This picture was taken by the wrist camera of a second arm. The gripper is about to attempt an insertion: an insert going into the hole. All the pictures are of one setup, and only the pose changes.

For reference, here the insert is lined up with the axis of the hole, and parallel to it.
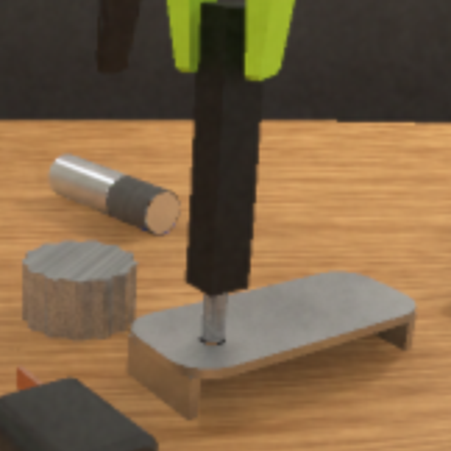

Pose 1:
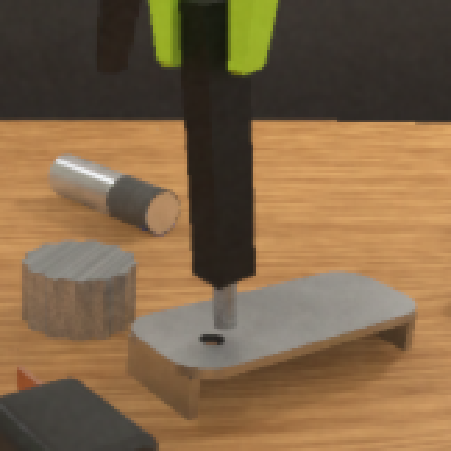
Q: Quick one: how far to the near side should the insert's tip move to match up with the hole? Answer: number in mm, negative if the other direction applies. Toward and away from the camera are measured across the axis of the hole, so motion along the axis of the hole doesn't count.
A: 3.3

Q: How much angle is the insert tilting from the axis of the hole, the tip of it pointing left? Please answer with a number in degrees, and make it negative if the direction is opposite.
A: -5

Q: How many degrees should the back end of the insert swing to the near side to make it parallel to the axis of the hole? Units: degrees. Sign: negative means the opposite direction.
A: -6

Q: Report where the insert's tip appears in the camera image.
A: (225, 324)

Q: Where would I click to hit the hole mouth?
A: (212, 339)

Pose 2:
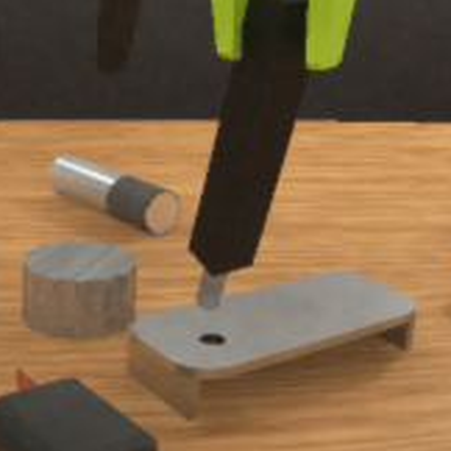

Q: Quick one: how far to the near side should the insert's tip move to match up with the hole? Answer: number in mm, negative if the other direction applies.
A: -3.3

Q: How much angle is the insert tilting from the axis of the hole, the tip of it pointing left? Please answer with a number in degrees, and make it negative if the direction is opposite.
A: 9

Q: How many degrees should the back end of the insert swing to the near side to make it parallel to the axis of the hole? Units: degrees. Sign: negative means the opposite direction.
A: -18

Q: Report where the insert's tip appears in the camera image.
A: (207, 302)

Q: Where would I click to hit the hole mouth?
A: (212, 339)
